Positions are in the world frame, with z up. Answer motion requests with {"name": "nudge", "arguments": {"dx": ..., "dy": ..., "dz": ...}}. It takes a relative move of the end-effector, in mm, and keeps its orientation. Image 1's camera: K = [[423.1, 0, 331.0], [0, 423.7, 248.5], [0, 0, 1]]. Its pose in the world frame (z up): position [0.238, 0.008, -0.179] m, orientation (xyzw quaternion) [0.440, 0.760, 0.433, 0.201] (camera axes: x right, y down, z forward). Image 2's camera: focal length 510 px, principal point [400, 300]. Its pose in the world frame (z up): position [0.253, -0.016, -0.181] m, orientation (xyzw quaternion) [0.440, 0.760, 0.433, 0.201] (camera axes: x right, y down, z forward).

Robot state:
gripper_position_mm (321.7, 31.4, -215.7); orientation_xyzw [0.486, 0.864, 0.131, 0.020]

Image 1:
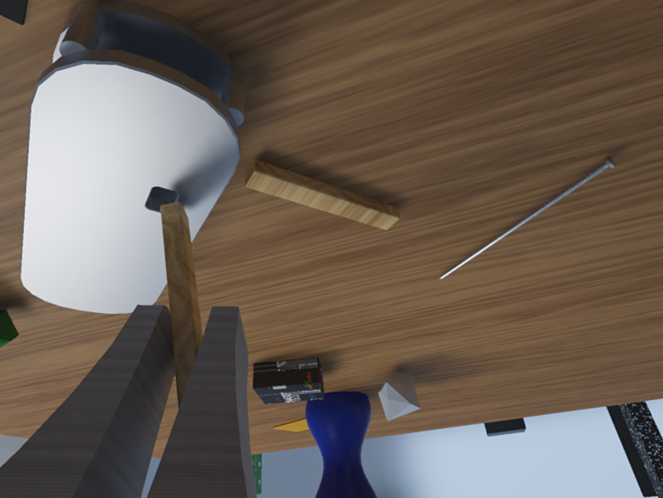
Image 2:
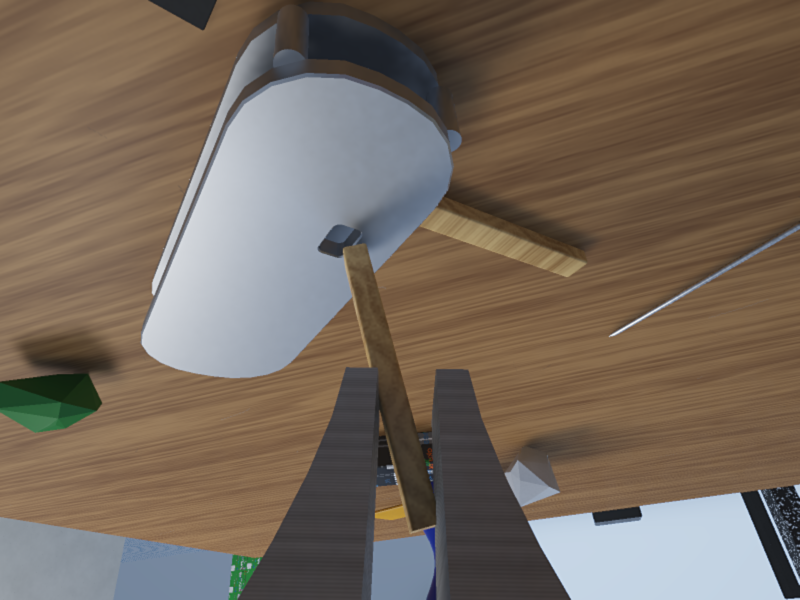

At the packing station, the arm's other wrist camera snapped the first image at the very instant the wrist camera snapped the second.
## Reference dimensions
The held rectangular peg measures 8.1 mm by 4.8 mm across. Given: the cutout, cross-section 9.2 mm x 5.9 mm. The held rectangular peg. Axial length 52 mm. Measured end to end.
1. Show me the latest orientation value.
[0.486, 0.864, 0.131, 0.020]
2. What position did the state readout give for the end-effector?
(321.7, 31.4, -215.7)
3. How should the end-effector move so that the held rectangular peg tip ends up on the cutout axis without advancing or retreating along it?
{"name": "nudge", "arguments": {"dx": 0.4, "dy": -3.3, "dz": 0.0}}
